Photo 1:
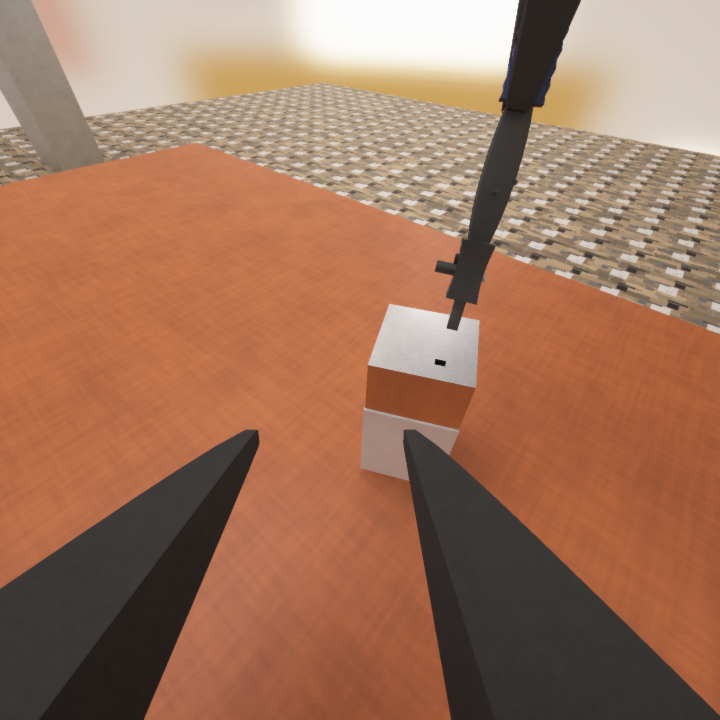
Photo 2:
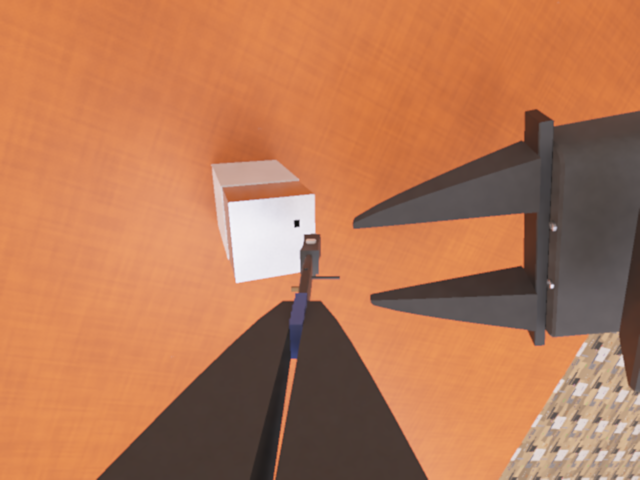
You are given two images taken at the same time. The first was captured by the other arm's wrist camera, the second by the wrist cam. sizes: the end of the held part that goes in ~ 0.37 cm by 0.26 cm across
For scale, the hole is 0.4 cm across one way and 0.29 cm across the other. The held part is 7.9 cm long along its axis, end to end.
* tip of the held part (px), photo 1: [451, 328]
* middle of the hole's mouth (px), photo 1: [440, 362]
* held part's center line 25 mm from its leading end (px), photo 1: [474, 253]
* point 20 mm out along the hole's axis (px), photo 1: [451, 322]
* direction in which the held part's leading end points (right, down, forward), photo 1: [-0.17, 0.88, 0.45]
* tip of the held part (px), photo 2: [313, 236]
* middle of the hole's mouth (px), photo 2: [296, 223]
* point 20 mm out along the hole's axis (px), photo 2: [309, 238]
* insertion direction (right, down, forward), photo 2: [-0.36, -0.35, 0.86]
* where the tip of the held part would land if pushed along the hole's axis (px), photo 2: [301, 222]
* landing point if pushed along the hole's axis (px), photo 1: [440, 367]
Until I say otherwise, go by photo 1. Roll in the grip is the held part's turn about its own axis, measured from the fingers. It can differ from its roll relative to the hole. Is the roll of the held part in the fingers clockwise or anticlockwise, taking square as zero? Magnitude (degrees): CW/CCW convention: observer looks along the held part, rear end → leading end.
Can't tell exactly from this view: probably between 22° clockwise and 10° anticlockwise. A closer look or another angle would help.
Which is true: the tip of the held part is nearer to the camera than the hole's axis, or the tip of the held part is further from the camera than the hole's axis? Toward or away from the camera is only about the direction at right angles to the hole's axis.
nearer
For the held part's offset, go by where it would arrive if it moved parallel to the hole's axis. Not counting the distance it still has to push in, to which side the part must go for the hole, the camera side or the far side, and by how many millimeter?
To the far side, 2.3 mm.
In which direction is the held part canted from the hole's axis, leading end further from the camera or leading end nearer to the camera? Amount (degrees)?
21° nearer
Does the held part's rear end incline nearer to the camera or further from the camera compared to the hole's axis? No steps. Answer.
further
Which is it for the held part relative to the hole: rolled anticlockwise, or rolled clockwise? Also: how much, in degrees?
Hard to tell from this view: somewhere between 9° clockwise and 23° anticlockwise. I'd look again from closer, or from another side.
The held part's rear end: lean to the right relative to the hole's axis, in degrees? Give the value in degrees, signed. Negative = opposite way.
+1
